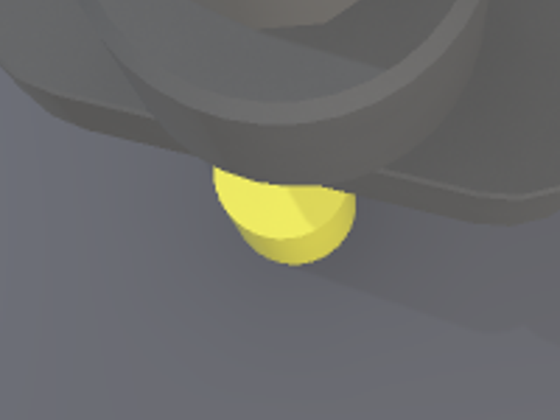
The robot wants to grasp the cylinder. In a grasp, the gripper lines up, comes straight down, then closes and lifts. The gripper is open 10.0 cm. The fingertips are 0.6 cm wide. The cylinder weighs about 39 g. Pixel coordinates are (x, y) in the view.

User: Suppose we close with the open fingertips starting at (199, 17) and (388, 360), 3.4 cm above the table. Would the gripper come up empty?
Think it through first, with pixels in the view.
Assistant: Way in: clear.
The fingers overlap it by 1.5 cm from their tips.
Width at the pads: 3.3 cm
Once gripped, the pads press on it head-on.
Weight: about 39 g
Center of mass: (288, 187), 0.1 cm horizontally from the middle of where it's gripped
The pads can hold that.
Answer: No
